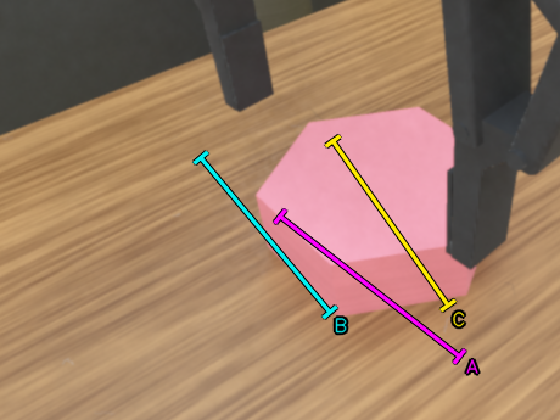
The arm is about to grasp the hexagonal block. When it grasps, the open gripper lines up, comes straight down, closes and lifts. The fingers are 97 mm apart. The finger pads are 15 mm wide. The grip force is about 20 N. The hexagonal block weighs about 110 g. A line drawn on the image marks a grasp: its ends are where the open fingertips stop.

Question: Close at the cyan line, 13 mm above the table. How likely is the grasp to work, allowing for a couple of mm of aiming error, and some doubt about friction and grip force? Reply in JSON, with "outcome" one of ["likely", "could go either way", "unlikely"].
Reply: {"outcome": "unlikely"}
